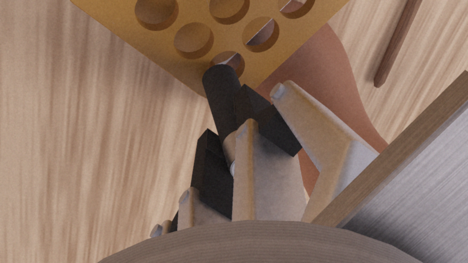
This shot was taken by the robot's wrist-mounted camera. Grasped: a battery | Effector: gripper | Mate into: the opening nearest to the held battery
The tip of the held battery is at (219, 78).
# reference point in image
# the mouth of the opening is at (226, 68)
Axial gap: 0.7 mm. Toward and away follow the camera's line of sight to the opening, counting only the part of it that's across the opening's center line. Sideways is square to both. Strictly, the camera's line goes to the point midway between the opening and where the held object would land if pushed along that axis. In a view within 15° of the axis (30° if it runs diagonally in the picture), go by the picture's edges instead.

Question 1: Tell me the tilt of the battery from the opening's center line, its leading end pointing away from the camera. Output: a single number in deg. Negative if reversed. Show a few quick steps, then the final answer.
If it were straight, the battery would be seen about 36° from end-on
It's seen about 38° from end-on
Its rear end leans 38 - 36 = 2° farther from the camera, so its leading end points closer to the camera
Answer: -2
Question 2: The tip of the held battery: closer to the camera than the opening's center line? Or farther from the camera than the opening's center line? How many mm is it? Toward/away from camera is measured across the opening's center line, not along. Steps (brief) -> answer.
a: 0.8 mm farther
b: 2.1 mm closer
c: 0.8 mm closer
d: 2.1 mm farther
Leading end at (219, 78), opening at (226, 68)
Gap along the axis ≈ 0.7 mm
Pushed straight in, it lands at (218, 77)
Its miss has a component of 4.3 px farther from the camera
Scale that way ≈ 2.02 px/mm
Offset = 4.3 / 2.02 = 2.1 mm
Answer: d
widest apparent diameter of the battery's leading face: 35 px
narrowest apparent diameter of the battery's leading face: 27 px
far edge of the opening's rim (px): (233, 81)
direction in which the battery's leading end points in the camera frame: [-0.23, -0.67, 0.71]
